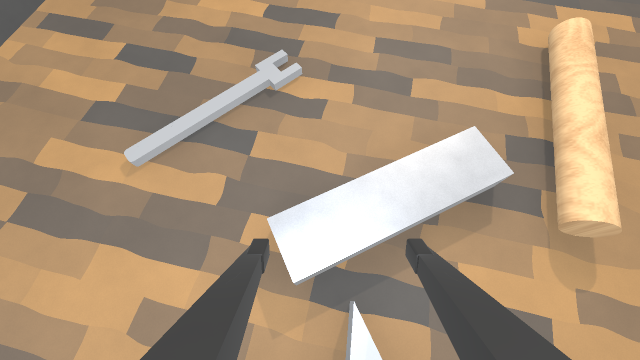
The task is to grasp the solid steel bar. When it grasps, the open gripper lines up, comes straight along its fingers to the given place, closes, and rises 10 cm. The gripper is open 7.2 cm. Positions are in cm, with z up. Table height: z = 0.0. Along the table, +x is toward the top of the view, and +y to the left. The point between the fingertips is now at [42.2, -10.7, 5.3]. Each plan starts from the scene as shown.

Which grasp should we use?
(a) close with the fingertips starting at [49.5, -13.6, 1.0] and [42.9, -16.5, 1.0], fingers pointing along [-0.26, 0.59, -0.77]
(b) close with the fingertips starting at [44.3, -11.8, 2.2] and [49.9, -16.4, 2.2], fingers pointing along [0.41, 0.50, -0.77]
(a)
